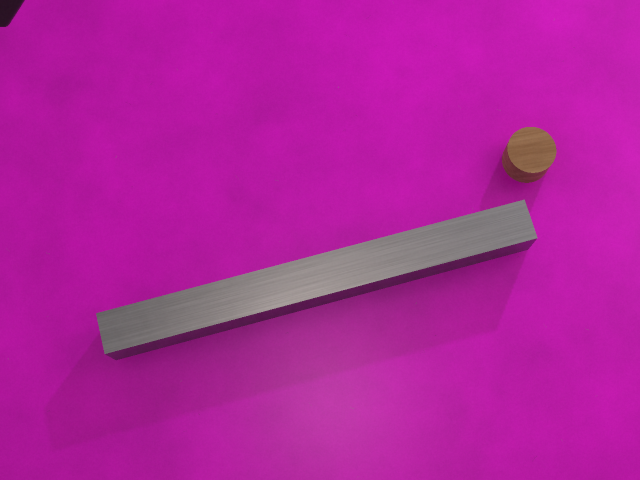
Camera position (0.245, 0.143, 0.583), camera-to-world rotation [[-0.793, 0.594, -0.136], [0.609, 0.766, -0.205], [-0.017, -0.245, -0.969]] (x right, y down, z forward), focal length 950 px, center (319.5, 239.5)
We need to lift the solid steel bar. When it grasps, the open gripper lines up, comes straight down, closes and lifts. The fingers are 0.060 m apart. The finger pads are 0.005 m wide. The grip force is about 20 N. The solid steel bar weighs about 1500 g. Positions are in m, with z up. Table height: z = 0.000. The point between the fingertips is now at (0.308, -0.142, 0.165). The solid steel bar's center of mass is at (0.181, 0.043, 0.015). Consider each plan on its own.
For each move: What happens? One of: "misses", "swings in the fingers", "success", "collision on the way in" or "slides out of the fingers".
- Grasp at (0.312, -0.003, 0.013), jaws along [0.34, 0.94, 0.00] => misses
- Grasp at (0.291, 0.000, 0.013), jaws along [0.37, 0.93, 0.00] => swings in the fingers
